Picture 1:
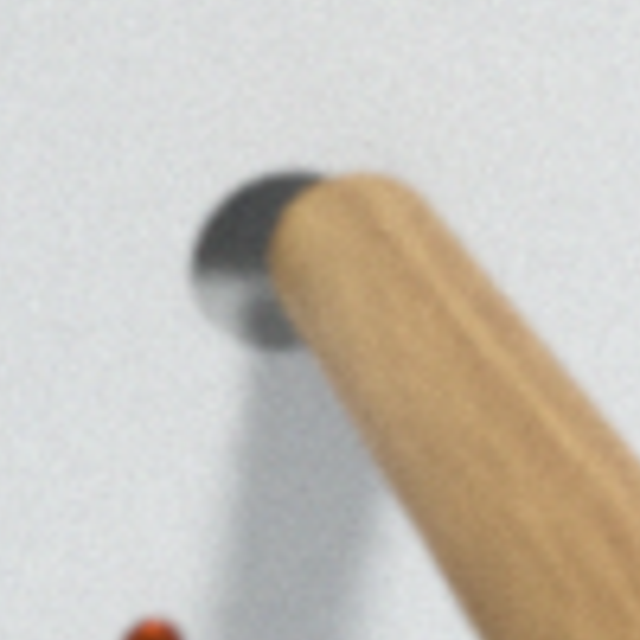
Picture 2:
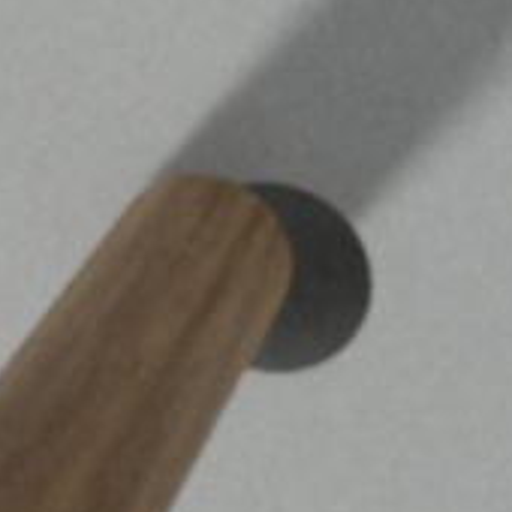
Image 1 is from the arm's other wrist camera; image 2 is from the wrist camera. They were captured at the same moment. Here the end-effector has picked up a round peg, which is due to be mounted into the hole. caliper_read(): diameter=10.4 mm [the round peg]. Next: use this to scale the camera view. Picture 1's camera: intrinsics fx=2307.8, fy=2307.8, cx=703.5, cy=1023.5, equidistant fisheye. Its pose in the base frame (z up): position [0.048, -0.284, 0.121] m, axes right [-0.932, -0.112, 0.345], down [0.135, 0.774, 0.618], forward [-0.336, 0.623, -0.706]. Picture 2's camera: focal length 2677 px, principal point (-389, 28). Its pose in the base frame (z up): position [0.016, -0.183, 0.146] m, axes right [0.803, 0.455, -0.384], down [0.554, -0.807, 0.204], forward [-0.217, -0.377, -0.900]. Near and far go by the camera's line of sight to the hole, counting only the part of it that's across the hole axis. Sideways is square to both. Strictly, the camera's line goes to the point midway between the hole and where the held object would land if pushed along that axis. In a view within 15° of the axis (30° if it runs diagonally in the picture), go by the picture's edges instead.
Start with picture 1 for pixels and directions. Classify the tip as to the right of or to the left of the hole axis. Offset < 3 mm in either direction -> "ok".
Right
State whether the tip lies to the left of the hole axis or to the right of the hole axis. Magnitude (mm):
3.7 mm right
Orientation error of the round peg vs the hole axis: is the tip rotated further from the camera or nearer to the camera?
Further
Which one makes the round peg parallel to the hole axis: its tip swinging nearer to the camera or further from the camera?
Nearer
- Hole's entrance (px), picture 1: (286, 262)
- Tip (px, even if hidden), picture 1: (352, 247)
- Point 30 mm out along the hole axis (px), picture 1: (409, 478)
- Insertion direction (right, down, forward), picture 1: [-0.34, -0.62, 0.71]
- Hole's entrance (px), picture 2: (270, 278)
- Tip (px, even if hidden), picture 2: (205, 252)
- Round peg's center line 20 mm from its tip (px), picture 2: (129, 369)
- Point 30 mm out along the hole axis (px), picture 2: (168, 457)
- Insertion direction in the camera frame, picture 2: [0.38, -0.20, 0.90]
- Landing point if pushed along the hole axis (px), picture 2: (206, 251)
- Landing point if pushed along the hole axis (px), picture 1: (351, 246)
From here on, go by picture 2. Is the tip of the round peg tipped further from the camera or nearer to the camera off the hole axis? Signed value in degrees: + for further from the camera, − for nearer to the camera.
-1.8
